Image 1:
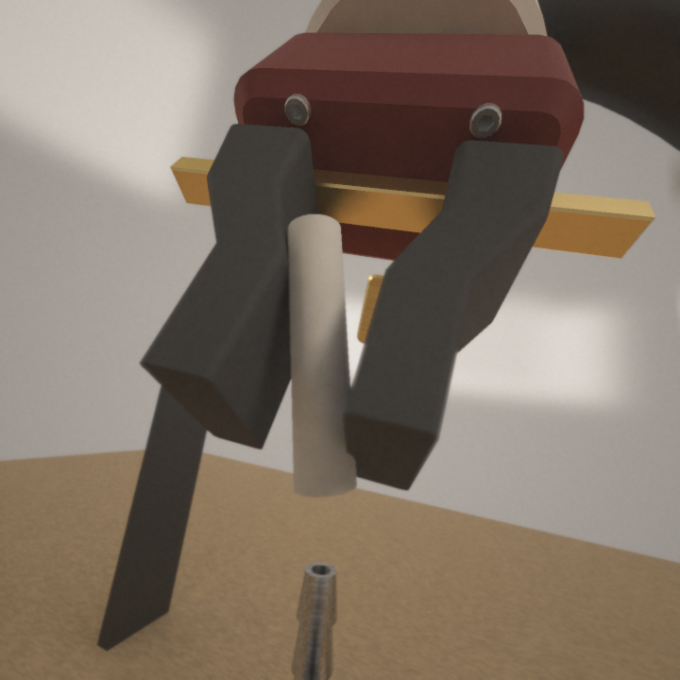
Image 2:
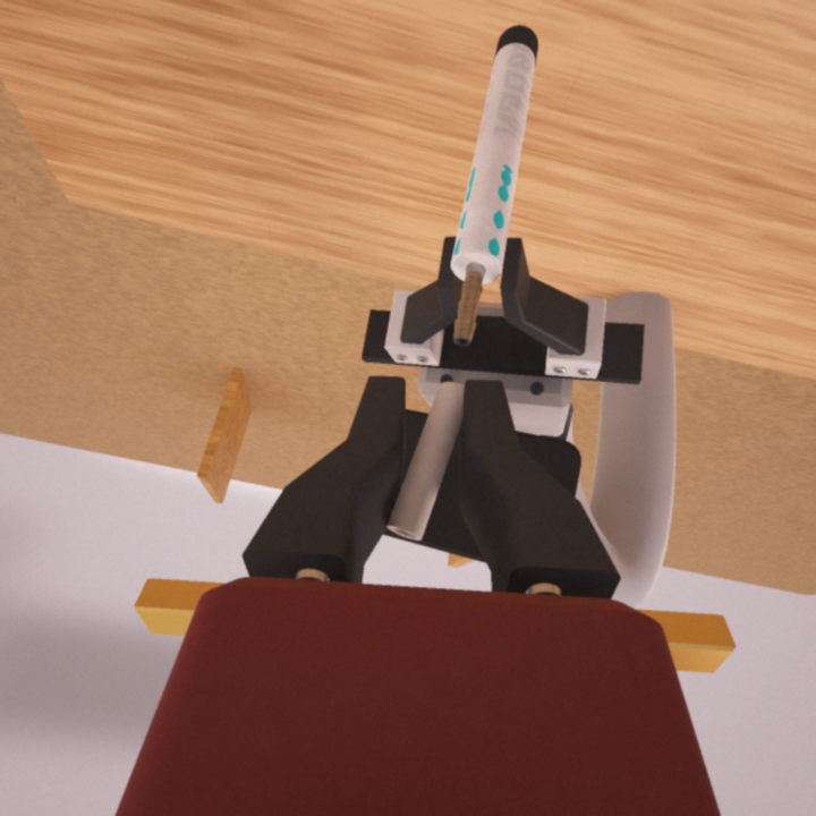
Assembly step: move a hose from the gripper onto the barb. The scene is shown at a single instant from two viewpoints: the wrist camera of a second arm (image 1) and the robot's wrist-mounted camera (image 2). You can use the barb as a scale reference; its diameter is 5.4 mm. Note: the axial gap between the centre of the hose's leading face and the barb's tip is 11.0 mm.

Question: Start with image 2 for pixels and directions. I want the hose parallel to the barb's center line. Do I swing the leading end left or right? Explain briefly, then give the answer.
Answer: Leading end at (455, 390)
30 mm back along its center line: (414, 504)
If it were straight, that would be at (433, 510)
The difference has a component of 19.8 px left
At about 4.54 px/mm, that's 19.8 / 4.54 = 4.4 mm
Its back end leans asin(4.4 / 30) = 8° that way, so its leading end points right
=> left
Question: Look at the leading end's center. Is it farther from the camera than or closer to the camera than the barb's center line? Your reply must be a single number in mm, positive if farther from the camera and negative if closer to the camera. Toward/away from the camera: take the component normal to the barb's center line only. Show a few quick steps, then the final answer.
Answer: Image 2: leading end at (455, 390), barb at (462, 341)
Image 1: leading end at (325, 489), barb at (320, 569)
Let g be the gap along the axis, d the offset away from image 2's camera, and s the offset to the right in image 2
s ≈ 0.6 mm
In image 2 it looks 11.8 mm out along the axis: 0.85 g + 0.53 d = 11.8
In image 1 it looks 8.3 mm out along the axis: 0.92 g - 0.39 d - 0.08 s = 8.3
Solving: g = 11.0 mm, d = 4.6 mm
=> 4.6
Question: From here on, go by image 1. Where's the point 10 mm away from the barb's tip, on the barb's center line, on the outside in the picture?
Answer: (328, 489)
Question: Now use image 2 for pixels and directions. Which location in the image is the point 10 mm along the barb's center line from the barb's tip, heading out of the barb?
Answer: (455, 377)
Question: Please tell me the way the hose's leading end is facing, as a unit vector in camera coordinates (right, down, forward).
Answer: [0.34, -0.86, 0.39]
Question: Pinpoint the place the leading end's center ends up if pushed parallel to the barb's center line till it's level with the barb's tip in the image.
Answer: (462, 351)
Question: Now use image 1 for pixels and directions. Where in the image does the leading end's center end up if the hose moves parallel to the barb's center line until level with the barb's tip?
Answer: (316, 588)
